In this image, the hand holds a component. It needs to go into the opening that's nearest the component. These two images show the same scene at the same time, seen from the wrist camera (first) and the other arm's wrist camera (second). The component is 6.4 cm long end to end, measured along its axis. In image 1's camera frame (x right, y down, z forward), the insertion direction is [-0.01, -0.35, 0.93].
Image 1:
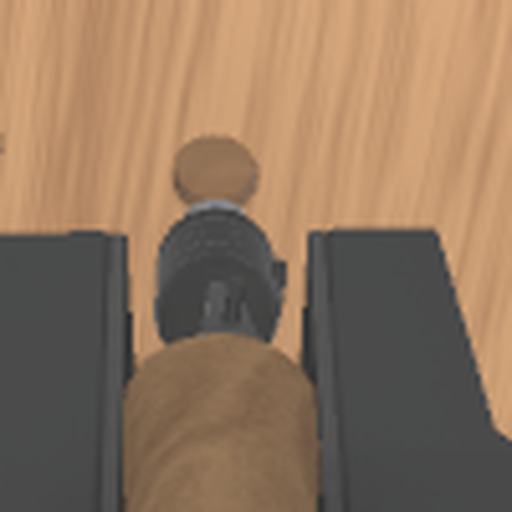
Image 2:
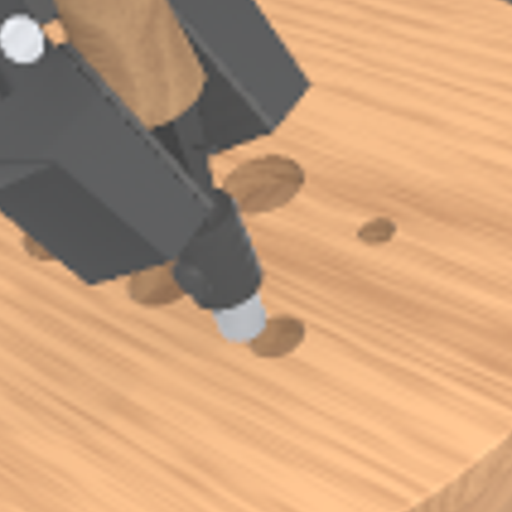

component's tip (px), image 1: (214, 232)
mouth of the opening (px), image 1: (214, 178)
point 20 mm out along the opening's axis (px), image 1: (212, 259)
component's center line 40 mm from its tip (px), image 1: (220, 459)
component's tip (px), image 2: (244, 324)
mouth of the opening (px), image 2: (275, 334)
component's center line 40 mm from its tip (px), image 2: (134, 61)
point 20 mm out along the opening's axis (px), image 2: (231, 211)
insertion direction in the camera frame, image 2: [0.26, 0.72, 0.65]
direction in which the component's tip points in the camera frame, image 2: [0.29, 0.71, 0.64]
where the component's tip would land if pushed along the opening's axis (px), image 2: (244, 325)
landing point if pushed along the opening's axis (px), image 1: (214, 231)
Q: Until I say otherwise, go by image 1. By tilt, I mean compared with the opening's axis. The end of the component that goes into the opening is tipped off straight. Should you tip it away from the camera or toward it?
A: away
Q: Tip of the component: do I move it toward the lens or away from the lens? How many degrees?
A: Away from the lens, 2°
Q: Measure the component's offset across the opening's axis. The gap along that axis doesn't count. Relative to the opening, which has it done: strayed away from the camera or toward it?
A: away
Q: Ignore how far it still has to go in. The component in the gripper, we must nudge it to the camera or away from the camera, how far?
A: To the camera, 4 mm.
